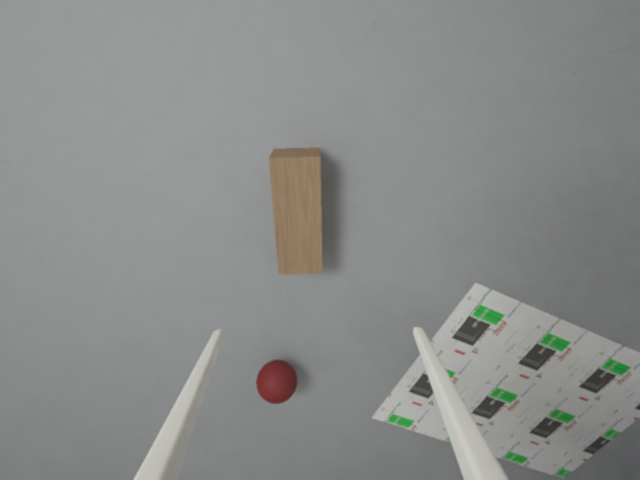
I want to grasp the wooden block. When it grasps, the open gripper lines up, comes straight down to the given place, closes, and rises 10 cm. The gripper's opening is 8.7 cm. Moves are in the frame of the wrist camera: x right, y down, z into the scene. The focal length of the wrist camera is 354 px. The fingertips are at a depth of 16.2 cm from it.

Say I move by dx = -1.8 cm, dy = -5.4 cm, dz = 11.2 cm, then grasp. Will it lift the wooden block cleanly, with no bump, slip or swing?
No
